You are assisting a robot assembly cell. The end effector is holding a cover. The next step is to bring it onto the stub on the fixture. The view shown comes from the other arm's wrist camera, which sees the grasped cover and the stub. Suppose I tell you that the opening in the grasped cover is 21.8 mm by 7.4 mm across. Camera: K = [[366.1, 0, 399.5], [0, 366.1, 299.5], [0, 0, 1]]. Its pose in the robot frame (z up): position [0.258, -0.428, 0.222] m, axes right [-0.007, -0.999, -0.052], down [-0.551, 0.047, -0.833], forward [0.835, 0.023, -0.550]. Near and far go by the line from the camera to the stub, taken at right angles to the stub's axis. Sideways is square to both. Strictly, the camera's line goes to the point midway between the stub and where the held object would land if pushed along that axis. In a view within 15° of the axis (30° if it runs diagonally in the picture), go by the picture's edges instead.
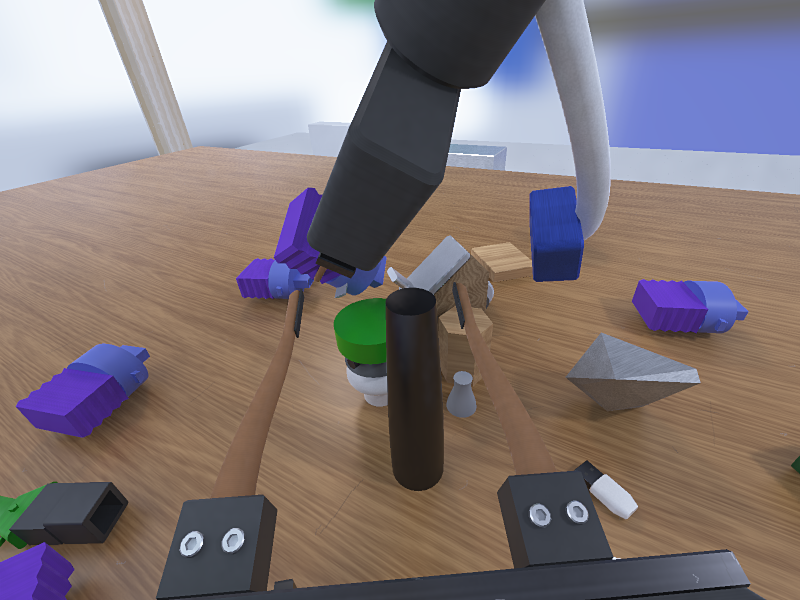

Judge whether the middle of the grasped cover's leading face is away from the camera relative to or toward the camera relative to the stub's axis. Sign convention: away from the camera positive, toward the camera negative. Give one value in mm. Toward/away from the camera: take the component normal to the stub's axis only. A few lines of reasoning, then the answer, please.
Leading end at (380, 272), stub at (391, 274)
Gap along the axis ≈ 13.2 mm
Pushed straight on, it lands at (392, 281)
Its miss has a component of 5.1 px toward the camera
Scale that way ≈ 0.65 px/mm
Offset = 5.1 / 0.65 = 7.8 mm
Answer: -7.8

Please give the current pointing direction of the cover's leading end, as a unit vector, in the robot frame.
[0.29, -0.68, -0.68]

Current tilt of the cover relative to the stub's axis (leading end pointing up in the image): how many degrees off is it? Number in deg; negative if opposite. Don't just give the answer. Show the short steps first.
Leading end at (380, 272)
50 mm back along its center line: (325, 241)
If it were straight, that would be at (328, 233)
The difference has a component of 8.3 px down in the image
At about 1.48 px/mm, that's 8.3 / 1.48 = 5.6 mm
Its rear end leans asin(5.6 / 50) = 6° that way, so its leading end points up in the image
Answer: 6

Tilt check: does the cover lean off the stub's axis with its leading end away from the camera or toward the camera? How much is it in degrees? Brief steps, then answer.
Leading end at (380, 272)
50 mm back along its center line: (325, 241)
If it were straight, that would be at (328, 233)
The difference has a component of 1.8 px toward the camera
At about 0.49 px/mm, that's 1.8 / 0.49 = 3.7 mm
Its rear end leans asin(3.7 / 50) = 4° that way, so its leading end points away from the camera
Answer: away, 4°

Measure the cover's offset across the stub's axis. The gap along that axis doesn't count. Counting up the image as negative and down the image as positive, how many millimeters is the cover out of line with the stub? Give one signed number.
+4.2 mm

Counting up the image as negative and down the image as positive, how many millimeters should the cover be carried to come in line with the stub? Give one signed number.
-4.2 mm

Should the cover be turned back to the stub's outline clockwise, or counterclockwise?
counterclockwise

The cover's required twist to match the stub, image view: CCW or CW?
CCW

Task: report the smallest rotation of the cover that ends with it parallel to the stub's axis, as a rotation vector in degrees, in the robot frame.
[4, 5, -4]

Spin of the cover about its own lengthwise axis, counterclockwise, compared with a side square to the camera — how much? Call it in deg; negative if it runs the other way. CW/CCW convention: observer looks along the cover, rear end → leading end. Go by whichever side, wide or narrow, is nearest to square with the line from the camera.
36

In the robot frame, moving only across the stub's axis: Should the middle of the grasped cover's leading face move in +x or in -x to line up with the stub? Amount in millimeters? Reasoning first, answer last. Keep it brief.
Move down in the image ≈ -4.2 mm, along [-0.41, 0.64, -0.65]
Move away from the camera ≈ 7.9 mm, along [0.90, 0.42, -0.14]
x: -4.2 × -0.41 + 7.9 × 0.9 = 8.8 mm
Answer: +x, 8.8 mm

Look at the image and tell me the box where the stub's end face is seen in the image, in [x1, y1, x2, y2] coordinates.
[387, 267, 397, 281]

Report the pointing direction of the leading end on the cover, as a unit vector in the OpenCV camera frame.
[0.71, 0.37, 0.60]

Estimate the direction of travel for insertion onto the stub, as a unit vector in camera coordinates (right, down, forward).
[0.68, 0.49, 0.55]
